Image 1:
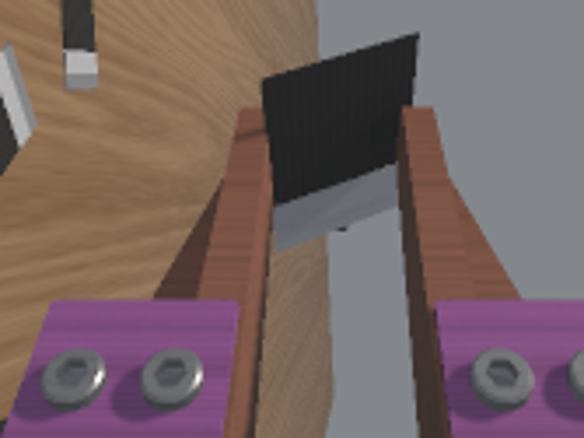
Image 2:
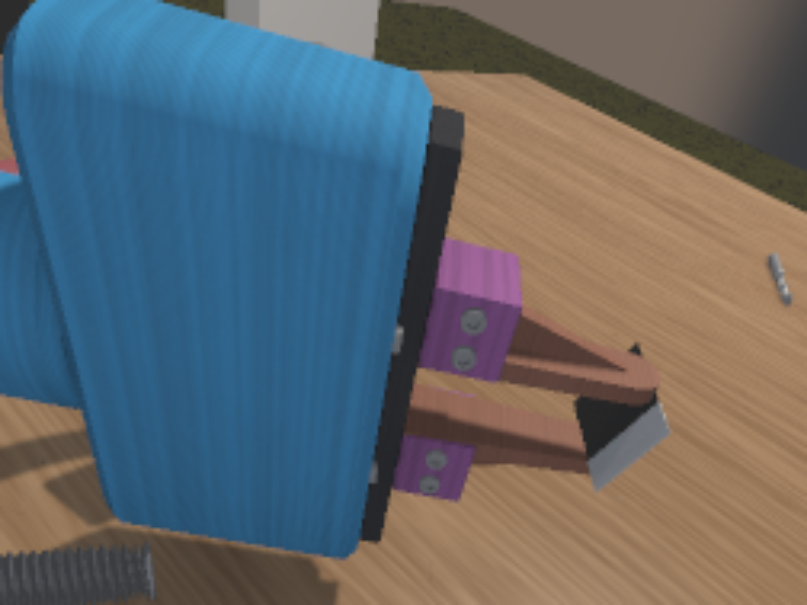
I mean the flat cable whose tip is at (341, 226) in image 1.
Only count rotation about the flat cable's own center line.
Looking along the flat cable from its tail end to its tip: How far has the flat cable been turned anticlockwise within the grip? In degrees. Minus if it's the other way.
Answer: 25
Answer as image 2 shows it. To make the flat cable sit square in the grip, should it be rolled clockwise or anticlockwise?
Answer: Anticlockwise
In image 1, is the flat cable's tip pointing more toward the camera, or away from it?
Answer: Away
